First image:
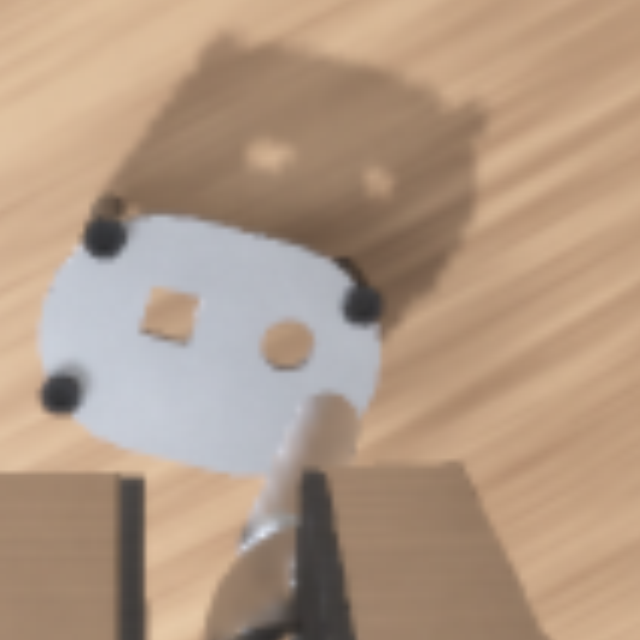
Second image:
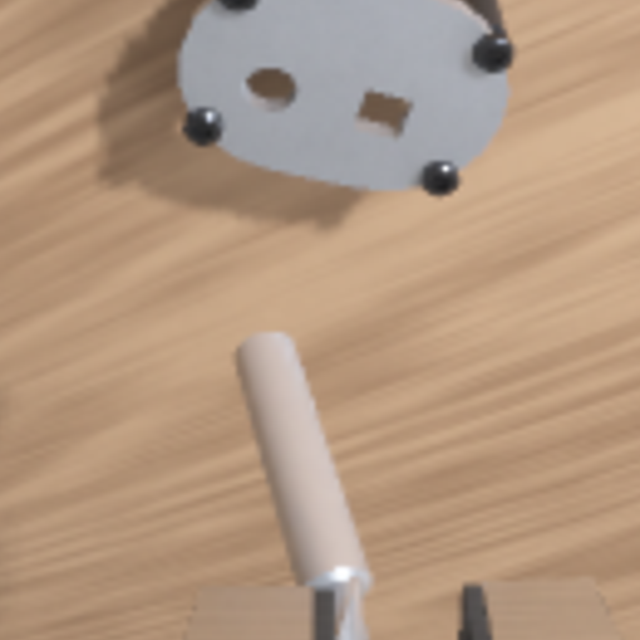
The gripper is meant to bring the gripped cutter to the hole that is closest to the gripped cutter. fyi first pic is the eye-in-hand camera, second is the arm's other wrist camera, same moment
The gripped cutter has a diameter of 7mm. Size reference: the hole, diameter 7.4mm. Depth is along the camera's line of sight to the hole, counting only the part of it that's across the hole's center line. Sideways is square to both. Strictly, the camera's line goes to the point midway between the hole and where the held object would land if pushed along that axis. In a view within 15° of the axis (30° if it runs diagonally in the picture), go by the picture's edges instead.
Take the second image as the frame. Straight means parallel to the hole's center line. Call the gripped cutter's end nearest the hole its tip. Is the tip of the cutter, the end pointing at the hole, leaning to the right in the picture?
No

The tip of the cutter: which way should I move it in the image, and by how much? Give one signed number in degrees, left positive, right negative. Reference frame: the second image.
-14°

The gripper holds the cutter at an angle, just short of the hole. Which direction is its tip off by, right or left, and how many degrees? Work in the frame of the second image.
Left, 14 degrees

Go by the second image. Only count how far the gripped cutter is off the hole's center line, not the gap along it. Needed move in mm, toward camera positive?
5 mm

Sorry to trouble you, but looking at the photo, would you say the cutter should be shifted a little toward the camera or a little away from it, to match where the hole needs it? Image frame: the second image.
toward

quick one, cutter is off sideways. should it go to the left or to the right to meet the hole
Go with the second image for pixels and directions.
to the left
